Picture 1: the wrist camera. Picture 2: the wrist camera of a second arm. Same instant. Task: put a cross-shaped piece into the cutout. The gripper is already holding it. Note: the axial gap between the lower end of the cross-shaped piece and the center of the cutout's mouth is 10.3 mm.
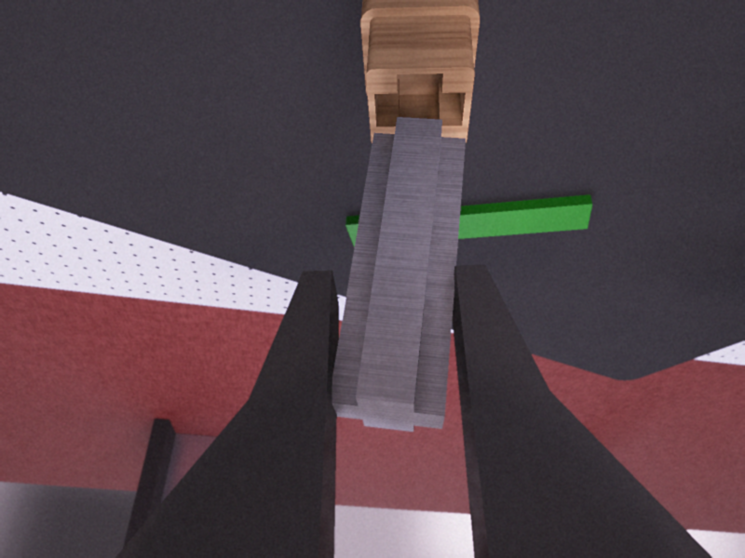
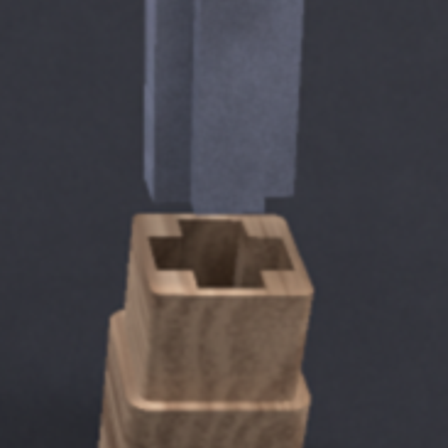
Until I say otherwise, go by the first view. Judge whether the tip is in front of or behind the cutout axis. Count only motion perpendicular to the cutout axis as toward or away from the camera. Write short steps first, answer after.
The first view: tip at [419, 149], cutout at [419, 110]
The second view: tip at [217, 186], cutout at [220, 253]
Let g be the gap along the axis, d the offset away from the first view's camera, and s the offset to the right in the first view
s ≈ -0.1 mm
In the first view it looks 8.0 mm out along the axis: 0.67 g + 0.74 d = 8.0
In the second view it looks 8.8 mm out along the axis: 0.87 g - 0.12 d - 0.47 s = 8.8
Solving: g = 10.3 mm, d = 1.5 mm
So: behind

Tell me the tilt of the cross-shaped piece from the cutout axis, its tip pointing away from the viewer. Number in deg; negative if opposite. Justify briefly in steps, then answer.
Tip at [419, 149]
50 mm back along its center line: [391, 375]
If it were straight, that would be at [419, 370]
The difference has a component of 7.2 px away from the viewer
At about 2.21 px/mm, that's 7.2 / 2.21 = 3.3 mm
Its tail end leans asin(3.3 / 50) = 4° that way, so its tip points toward the viewer
So: -4
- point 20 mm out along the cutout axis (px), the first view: [419, 180]
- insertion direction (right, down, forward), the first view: [0.04, -0.86, 0.51]
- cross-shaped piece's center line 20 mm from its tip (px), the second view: [222, 42]
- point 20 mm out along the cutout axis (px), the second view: [237, 121]
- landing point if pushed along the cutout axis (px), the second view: [209, 253]
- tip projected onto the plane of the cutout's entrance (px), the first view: [419, 115]
